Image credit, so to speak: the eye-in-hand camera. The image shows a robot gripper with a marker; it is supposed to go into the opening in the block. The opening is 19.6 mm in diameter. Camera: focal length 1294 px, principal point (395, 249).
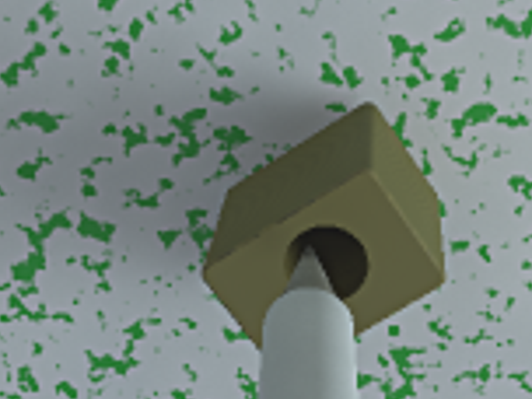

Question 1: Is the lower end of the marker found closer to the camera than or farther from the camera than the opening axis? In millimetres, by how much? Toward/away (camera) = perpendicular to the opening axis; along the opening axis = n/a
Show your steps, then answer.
Leading end at (308, 250), opening at (326, 264)
Gap along the axis ≈ 3.3 mm
Pushed straight in, it lands at (309, 244)
Its miss has a component of 18.0 px closer to the camera
Scale that way ≈ 3.98 px/mm
Offset = 18.0 / 3.98 = 4.5 mm
Final answer: Closer, 4.5 mm
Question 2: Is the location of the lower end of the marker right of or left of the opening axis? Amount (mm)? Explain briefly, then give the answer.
Leading end at (308, 250), opening at (326, 264)
Gap along the axis ≈ 3.3 mm
Pushed straight in, it lands at (309, 244)
Its miss has a component of 19.0 px left
Scale that way ≈ 4.36 px/mm
Offset = 19.0 / 4.36 = 4.4 mm
Final answer: Left, 4.4 mm
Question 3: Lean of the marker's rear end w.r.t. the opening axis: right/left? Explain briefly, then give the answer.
Leading end at (308, 250)
50 mm back along its center line: (308, 348)
If it were straight, that would be at (294, 354)
The difference has a component of 13.4 px right
At about 5.24 px/mm, that's 13.4 / 5.24 = 2.6 mm
Its rear end leans asin(2.6 / 50) = 3° that way, so its leading end points left
Final answer: Right
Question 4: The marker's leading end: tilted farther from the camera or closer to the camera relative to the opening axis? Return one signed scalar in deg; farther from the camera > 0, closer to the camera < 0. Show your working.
If it were straight, the marker would be seen about 24° from end-on
It's seen about 22° from end-on
Its rear end leans 24 - 22 = 2° closer to the camera, so its leading end points farther from the camera
Final answer: 2
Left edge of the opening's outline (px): (284, 259)
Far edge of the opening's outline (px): (321, 302)
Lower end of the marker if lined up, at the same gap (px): (325, 270)
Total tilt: 3°
